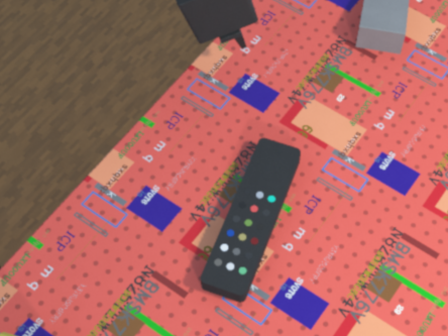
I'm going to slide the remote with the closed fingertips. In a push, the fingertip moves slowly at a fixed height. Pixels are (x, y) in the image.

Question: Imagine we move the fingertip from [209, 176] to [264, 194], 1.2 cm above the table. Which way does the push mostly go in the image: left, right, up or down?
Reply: right

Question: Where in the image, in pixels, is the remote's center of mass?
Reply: [252, 216]

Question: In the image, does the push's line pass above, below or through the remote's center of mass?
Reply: Above it

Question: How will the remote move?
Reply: It slides, and turns clockwise by about 20° (seen from above).
